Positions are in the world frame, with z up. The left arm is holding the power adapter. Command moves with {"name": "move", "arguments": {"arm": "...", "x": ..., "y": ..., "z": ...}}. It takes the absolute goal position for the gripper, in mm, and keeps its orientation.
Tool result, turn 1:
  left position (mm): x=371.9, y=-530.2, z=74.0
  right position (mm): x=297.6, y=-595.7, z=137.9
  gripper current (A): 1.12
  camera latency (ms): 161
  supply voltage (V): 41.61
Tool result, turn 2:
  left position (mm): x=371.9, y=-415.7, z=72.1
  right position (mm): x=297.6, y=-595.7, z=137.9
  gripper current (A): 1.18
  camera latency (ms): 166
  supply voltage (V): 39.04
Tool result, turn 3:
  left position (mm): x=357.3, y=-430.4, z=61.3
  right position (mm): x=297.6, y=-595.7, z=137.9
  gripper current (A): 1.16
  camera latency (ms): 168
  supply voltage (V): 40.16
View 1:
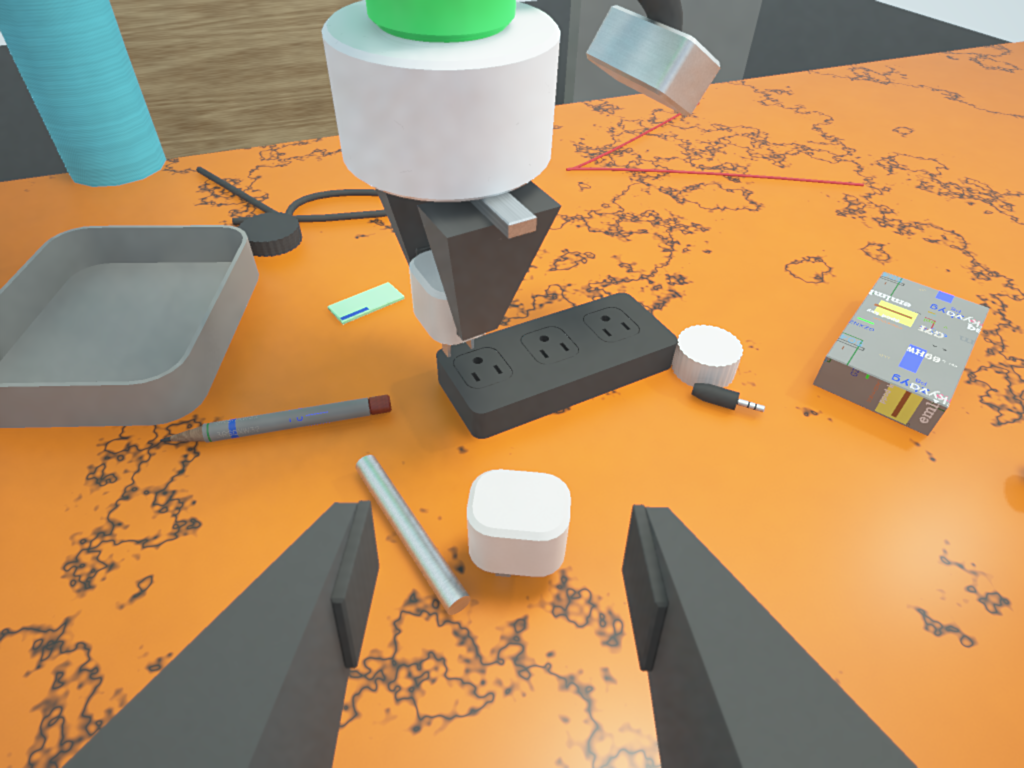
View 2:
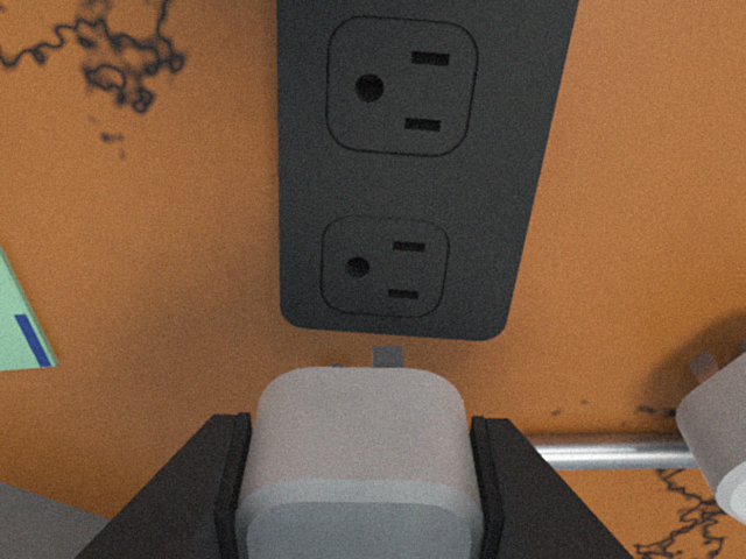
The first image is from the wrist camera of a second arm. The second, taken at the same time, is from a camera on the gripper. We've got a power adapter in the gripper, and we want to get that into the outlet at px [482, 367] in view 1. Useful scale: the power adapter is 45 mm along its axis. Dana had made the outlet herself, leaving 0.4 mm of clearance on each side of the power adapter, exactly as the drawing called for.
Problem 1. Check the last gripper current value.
1.16 A
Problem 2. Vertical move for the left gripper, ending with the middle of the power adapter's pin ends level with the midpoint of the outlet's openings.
{"name": "move", "arguments": {"arm": "left", "x": 357.3, "y": -430.4, "z": 42.2}}
